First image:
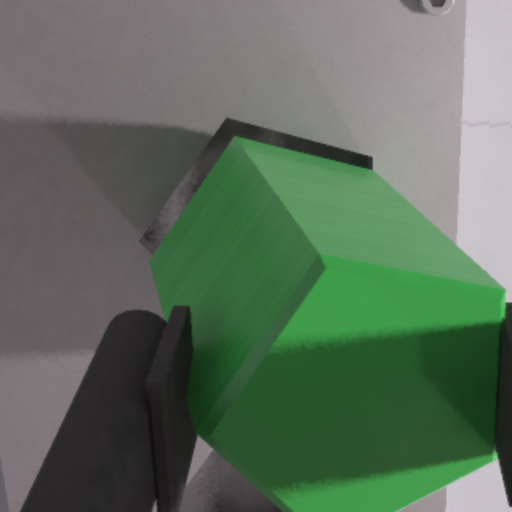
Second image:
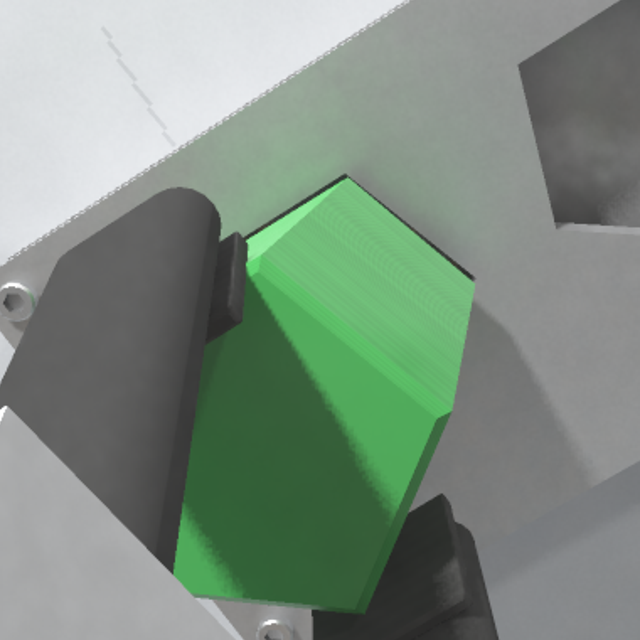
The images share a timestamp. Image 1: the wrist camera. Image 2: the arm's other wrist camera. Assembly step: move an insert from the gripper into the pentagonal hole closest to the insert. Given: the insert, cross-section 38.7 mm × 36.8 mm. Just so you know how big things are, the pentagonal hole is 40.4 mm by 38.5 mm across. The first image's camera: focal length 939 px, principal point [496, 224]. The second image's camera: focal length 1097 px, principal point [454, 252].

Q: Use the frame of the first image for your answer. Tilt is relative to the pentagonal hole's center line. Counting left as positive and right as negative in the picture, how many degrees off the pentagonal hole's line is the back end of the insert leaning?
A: -5.6°

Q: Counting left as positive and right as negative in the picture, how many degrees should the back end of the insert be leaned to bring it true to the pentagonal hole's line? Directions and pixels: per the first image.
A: 5.6°

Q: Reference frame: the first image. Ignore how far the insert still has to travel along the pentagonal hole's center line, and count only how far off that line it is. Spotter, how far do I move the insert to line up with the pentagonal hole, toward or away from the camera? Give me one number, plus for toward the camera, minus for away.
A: +1 mm
